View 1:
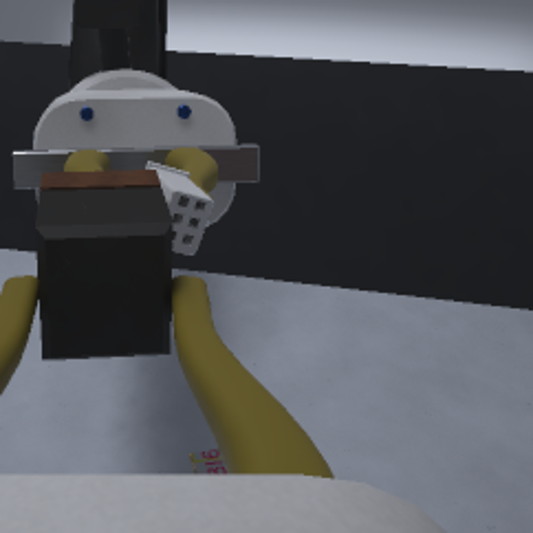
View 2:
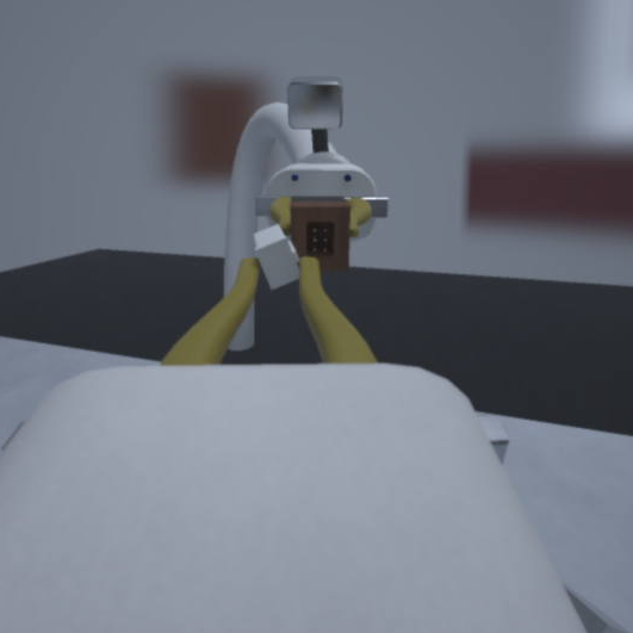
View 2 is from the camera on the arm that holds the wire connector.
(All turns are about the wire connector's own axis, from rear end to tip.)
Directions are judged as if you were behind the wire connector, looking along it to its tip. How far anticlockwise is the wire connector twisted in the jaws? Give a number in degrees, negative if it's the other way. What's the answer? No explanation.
20
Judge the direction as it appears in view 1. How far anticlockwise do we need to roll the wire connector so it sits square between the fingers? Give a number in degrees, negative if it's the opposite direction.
20
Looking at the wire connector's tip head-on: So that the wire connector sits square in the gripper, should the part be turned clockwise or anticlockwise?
Anticlockwise
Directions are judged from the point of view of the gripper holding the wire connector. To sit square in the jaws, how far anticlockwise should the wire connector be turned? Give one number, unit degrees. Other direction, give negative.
-20
